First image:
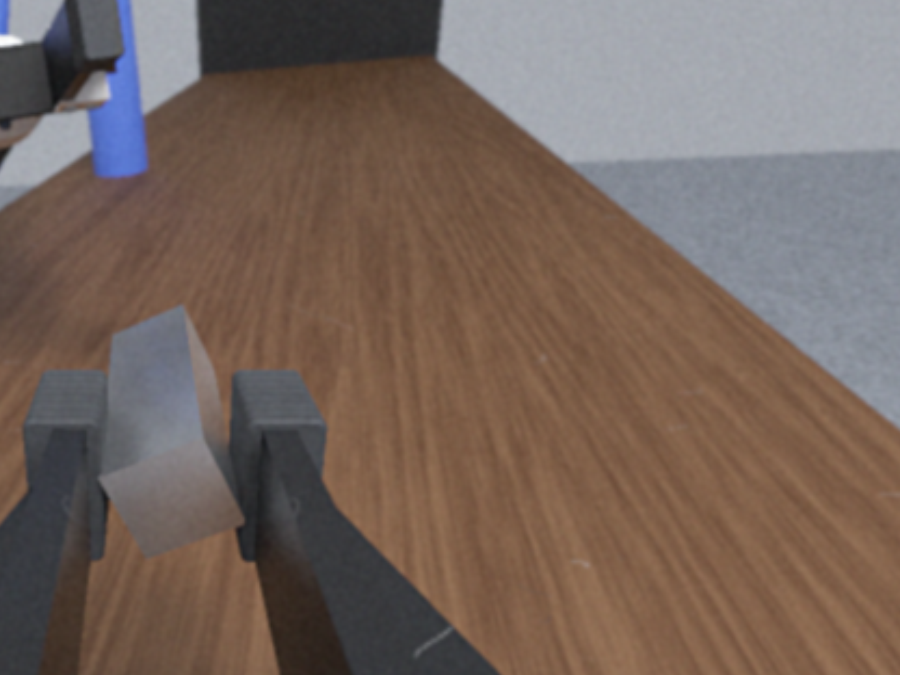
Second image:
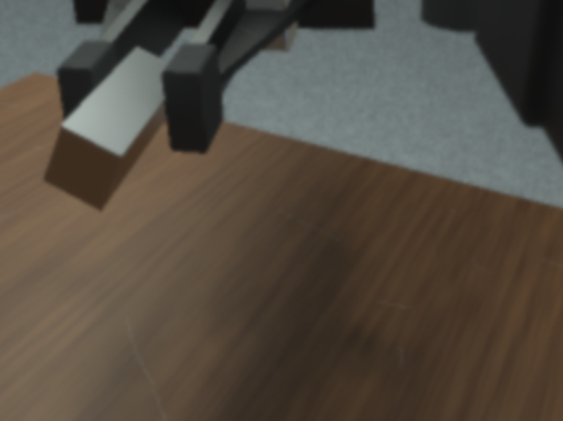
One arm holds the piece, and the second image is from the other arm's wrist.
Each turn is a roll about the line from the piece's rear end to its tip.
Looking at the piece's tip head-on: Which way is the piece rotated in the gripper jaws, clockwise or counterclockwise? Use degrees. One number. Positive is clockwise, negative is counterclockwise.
+25
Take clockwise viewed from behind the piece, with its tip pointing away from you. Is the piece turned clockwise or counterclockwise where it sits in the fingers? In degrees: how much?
25° counterclockwise
